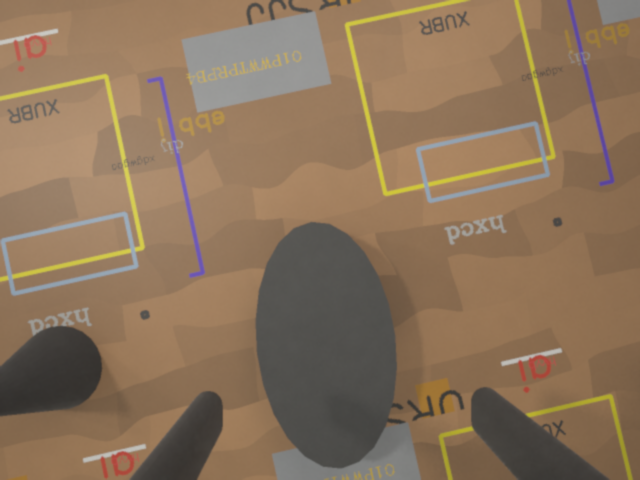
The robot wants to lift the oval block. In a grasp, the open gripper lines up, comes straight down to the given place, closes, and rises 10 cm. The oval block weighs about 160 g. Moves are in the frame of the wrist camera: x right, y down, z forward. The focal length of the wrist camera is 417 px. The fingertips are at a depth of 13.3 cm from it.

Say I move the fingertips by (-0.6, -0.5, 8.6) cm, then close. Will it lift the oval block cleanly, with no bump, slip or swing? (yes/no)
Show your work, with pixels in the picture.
Open fingertips: (250, 336) and (400, 334)
Their height above the table: 0.8 cm
Way in: clear.
The fingers overlap it by 2.1 cm from their tips.
Width at the pads: 6.5 cm
Once gripped, the pads press on it head-on.
Weight: about 160 g
Center of mass: (325, 338), 0.0 cm horizontally from the middle of where it's gripped
The pads can hold that.
Answer: yes

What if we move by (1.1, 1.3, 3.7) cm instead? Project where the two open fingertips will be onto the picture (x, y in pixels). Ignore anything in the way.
(271, 407) and (464, 404)

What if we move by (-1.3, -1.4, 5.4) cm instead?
(222, 332) and (397, 329)
